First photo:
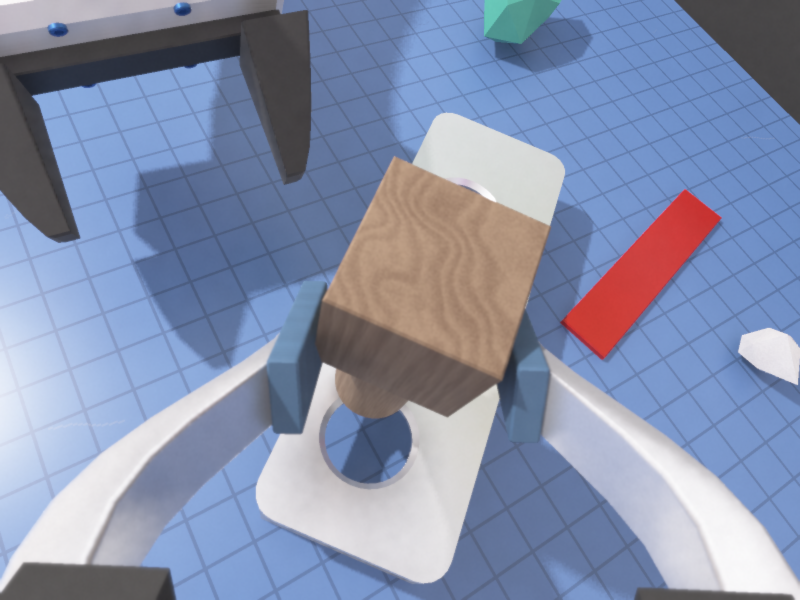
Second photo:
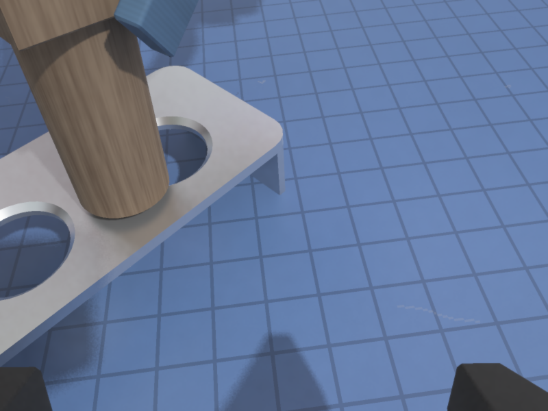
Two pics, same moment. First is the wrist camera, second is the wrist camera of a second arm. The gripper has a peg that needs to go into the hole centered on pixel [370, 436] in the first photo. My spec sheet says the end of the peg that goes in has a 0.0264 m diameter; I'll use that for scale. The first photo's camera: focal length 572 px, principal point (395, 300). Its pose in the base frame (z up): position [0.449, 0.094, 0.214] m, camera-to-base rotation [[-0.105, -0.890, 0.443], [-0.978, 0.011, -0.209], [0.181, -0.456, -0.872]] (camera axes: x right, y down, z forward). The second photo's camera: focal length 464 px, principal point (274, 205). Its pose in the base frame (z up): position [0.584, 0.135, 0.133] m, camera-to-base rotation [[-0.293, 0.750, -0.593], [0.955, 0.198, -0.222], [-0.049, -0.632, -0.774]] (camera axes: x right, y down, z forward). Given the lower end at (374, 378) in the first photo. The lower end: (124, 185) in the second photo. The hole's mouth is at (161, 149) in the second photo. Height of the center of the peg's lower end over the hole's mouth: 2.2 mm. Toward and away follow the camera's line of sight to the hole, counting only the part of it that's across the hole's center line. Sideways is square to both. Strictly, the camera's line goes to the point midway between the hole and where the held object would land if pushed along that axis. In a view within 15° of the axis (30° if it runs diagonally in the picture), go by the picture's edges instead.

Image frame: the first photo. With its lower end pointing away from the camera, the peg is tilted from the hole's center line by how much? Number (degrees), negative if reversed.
+5.1
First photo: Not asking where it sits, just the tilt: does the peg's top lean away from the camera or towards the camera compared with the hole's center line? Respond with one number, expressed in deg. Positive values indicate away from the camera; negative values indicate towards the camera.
-5.1
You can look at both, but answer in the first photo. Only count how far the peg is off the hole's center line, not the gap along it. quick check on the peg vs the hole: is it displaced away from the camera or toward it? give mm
away from the camera, 17 mm
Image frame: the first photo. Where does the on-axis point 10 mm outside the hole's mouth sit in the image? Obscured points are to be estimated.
(374, 428)
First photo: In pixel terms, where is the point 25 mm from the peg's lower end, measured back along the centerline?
(386, 358)
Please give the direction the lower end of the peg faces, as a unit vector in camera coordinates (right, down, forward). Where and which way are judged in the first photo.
[-0.18, 0.37, 0.91]
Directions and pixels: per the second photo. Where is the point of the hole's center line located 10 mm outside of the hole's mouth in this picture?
(154, 125)
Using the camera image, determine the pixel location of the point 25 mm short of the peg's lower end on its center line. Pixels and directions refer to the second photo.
(101, 114)
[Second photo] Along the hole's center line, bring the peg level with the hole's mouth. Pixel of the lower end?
(126, 190)
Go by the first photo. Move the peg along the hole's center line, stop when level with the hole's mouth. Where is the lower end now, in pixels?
(373, 381)
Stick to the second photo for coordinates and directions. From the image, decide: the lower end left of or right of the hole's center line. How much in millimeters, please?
14 mm left
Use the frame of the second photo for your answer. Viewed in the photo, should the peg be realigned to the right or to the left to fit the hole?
Right
